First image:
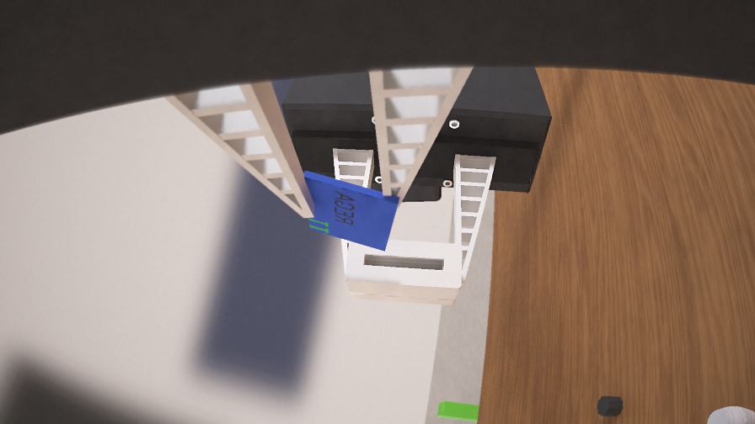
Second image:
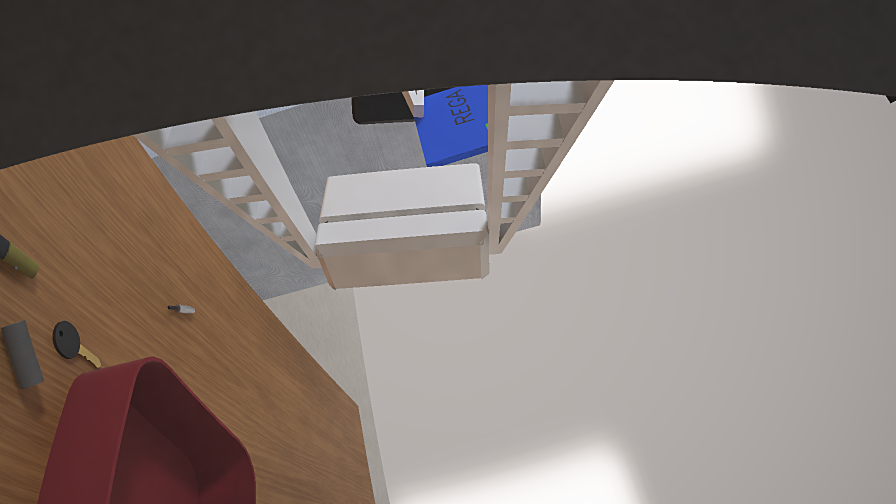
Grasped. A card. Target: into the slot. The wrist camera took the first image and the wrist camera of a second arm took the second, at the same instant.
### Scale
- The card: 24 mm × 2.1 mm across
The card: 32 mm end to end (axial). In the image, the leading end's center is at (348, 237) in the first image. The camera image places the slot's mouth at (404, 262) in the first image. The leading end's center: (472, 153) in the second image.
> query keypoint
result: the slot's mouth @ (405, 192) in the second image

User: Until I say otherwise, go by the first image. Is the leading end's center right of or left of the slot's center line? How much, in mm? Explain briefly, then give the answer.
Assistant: Leading end at (348, 237), slot at (404, 262)
Gap along the axis ≈ 8.9 mm
Pushed straight in, it lands at (351, 248)
Its miss has a component of 49.3 px left
Scale that way ≈ 3.1 px/mm
Offset = 49.3 / 3.1 = 15.9 mm
=> left, 15.9 mm
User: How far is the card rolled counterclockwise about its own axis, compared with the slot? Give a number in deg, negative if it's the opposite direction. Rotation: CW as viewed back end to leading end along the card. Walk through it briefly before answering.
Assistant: Across its leading end, its midline runs from (311, 226) to (385, 248)
Matched to the slot, that would run from (309, 232) to (387, 242)
So it's rolled about 10° clockwise
=> -10
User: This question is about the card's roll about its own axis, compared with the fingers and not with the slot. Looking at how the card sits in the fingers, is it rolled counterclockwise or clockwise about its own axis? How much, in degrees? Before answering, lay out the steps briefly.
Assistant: Across its leading end, its midline runs from (311, 226) to (385, 248)
Square in the fingers, that would run from (309, 237) to (387, 237)
So it's rolled about 18° clockwise
=> clockwise, 18°
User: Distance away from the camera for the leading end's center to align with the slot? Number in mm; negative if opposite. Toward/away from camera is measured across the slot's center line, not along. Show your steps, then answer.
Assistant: The first image: leading end at (348, 237), slot at (404, 262)
The second image: leading end at (472, 153), slot at (405, 192)
Let g be the gap along the axis, d the offset away from the first image's camera, and s the offset to the right in the first image
s ≈ -15.9 mm
In the first image it looks 7.7 mm out along the axis: 0.34 g + 0.93 d + 0.16 s = 7.7
In the second image it looks 10.4 mm out along the axis: 0.67 g + 0.74 d + 0.08 s = 10.4
Solving: g = 8.8 mm, d = 7.8 mm
=> -7.8
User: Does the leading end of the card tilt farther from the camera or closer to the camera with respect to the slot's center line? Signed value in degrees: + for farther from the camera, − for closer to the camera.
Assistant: 2
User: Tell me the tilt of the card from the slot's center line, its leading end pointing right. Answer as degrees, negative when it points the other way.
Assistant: -8
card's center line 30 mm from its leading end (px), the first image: (350, 190)
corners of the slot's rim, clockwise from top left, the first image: (365, 254), (444, 259), (443, 270), (363, 264)
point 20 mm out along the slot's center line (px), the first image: (403, 237)
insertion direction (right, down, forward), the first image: [0.06, 0.45, 0.89]
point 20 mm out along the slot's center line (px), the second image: (406, 144)
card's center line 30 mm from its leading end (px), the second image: (449, 95)
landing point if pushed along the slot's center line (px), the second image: (475, 176)
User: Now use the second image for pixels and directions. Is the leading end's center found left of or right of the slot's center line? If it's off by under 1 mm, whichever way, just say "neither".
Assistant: right
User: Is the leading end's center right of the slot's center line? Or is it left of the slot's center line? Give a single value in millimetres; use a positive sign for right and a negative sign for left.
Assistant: 17.2
